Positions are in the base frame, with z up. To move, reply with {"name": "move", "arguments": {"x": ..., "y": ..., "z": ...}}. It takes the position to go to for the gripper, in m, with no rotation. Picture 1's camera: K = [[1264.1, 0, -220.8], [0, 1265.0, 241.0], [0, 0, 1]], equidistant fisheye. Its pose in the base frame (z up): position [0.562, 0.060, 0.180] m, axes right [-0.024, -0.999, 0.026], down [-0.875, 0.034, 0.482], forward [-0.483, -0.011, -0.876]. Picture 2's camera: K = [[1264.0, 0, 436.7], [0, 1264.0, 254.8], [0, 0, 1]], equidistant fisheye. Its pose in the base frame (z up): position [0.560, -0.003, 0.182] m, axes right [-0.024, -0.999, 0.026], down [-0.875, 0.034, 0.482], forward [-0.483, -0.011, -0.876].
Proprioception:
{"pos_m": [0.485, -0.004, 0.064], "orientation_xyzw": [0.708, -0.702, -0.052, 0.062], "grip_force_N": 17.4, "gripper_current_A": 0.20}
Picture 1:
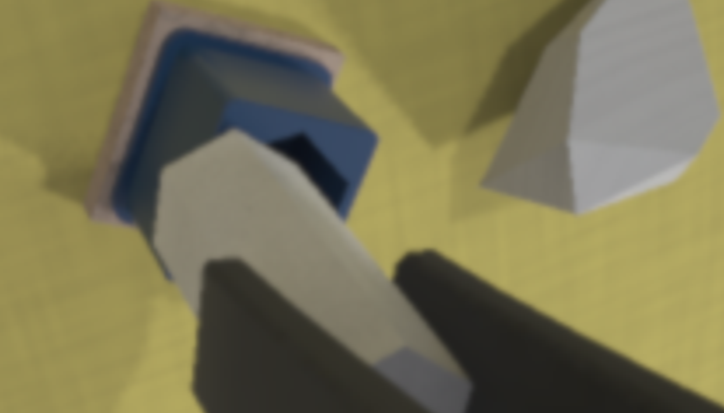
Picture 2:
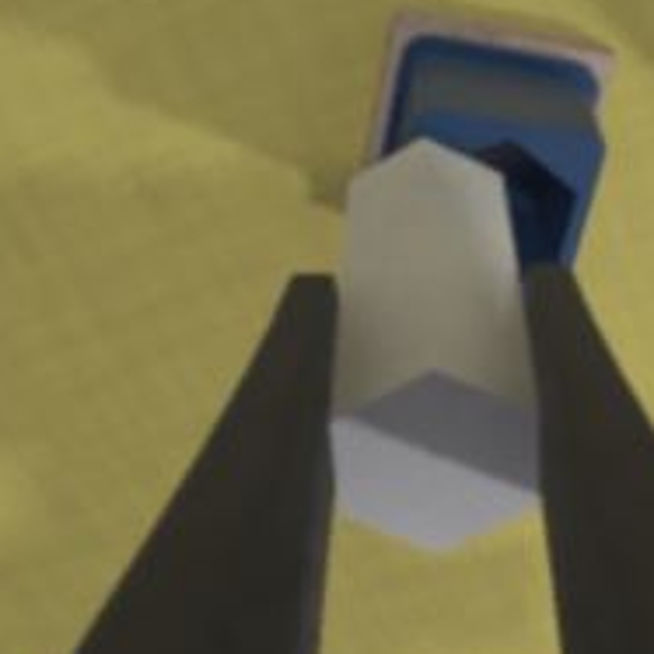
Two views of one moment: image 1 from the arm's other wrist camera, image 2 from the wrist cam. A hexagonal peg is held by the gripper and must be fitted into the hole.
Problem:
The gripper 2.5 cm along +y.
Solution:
{"name": "move", "arguments": {"x": 0.485, "y": 0.021, "z": 0.064}}
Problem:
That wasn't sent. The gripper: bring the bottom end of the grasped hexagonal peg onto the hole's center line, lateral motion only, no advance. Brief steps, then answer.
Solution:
Now at [0.485, -0.004, 0.064]
Move by [-0.002, -0.009, 0.000]
x: 0.485 - 0.002 = 0.483
y: -0.004 - 0.009 = -0.013
z: 0.064 + 0.000 = 0.064
=> {"name": "move", "arguments": {"x": 0.483, "y": -0.013, "z": 0.064}}
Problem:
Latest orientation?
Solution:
[0.708, -0.702, -0.052, 0.062]
